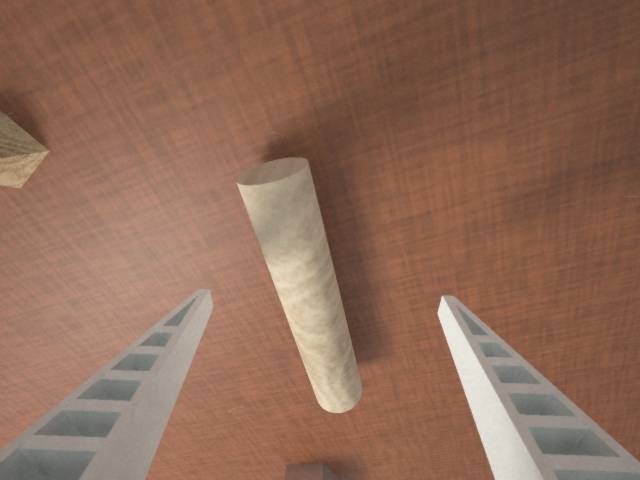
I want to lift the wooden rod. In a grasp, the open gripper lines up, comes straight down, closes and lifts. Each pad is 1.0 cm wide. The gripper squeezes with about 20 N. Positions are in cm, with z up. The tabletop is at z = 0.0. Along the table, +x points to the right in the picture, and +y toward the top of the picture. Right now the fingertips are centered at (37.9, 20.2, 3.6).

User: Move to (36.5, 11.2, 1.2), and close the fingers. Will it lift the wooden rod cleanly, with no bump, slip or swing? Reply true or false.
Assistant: true

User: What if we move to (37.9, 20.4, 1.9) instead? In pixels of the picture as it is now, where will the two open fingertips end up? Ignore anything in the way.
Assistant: (222, 270) and (429, 276)

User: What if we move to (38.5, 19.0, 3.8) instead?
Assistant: (229, 323) and (451, 330)
